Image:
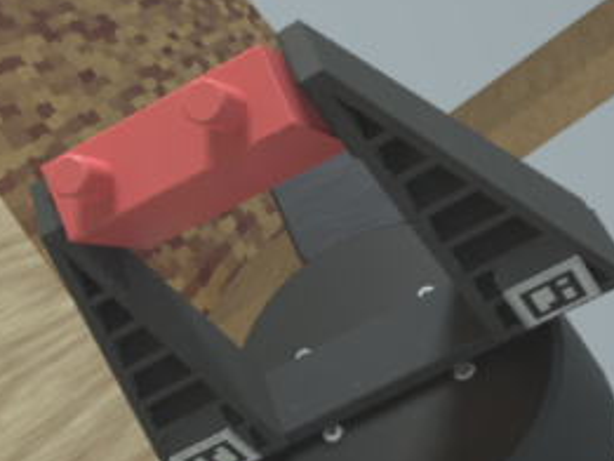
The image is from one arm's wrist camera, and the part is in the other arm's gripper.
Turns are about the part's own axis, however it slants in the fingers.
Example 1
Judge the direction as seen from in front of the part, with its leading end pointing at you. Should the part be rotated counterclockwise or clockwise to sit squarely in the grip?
counterclockwise
